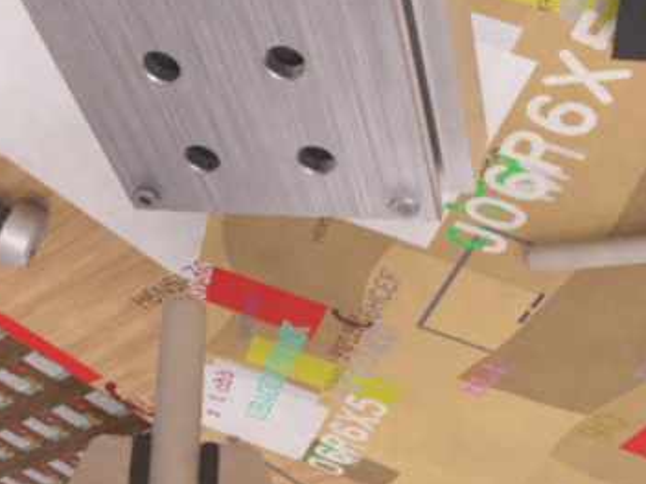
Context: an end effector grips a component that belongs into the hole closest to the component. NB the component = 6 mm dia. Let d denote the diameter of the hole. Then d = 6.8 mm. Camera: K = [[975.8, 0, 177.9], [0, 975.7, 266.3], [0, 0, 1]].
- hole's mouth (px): (284, 63)
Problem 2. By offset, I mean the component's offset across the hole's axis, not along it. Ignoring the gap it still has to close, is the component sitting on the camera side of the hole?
Yes
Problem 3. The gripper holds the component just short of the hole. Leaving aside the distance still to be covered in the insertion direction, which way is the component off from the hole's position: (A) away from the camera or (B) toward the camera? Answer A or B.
B
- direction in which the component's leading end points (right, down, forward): [0.06, -0.81, 0.58]
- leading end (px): (186, 296)
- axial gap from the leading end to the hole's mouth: 49 mm
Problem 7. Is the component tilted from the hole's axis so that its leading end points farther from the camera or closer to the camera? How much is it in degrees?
5° farther
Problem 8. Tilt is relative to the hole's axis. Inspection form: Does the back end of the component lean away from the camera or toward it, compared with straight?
The back end leans 5° toward the camera.
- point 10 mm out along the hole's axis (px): (266, 106)
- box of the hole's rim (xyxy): [264, 47, 304, 79]
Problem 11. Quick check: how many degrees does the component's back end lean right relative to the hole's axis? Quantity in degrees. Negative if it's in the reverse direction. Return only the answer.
15
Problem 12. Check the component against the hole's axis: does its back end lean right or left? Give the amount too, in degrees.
15° right
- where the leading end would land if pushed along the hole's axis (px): (283, 54)
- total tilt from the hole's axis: 16°
